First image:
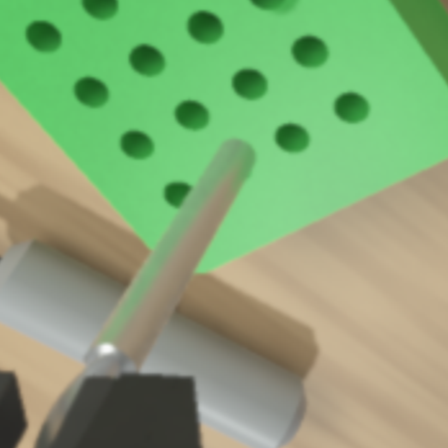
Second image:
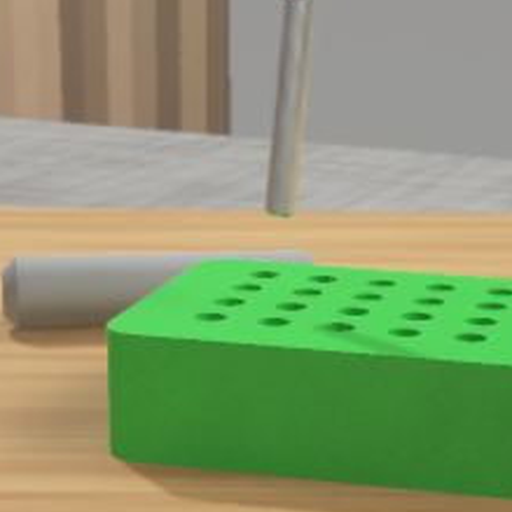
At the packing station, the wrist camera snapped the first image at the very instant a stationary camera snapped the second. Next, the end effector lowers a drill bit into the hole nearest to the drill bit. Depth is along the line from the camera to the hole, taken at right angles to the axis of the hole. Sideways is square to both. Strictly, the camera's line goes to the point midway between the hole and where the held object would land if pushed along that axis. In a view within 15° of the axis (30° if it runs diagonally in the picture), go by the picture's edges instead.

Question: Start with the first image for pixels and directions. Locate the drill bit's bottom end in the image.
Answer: (238, 152)
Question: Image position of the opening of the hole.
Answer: (249, 84)
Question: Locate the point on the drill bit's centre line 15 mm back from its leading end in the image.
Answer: (167, 271)
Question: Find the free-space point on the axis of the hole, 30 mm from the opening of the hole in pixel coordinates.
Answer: (145, 317)
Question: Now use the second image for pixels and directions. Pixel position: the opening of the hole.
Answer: (291, 306)
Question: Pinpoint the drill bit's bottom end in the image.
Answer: (279, 214)
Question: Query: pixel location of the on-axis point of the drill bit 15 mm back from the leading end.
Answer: (292, 79)
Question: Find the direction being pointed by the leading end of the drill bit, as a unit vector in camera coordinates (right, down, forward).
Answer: [-0.11, 0.96, 0.26]
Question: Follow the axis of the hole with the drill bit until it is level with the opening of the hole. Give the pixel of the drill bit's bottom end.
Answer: (278, 308)
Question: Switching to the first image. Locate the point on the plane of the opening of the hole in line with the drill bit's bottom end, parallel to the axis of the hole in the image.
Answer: (265, 87)
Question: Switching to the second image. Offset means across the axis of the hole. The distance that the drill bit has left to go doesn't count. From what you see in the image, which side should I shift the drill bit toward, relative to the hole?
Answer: The right
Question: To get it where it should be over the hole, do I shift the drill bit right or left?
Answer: right
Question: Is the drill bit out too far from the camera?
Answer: No
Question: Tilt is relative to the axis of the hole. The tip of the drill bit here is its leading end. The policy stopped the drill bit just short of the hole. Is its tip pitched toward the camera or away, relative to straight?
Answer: Its tip is pitched toward the camera.
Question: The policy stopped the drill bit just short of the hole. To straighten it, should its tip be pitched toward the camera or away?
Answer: Its tip should be pitched away from the camera.
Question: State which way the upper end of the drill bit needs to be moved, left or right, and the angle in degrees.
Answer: Left, 5 degrees
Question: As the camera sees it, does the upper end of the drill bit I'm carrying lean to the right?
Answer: Yes
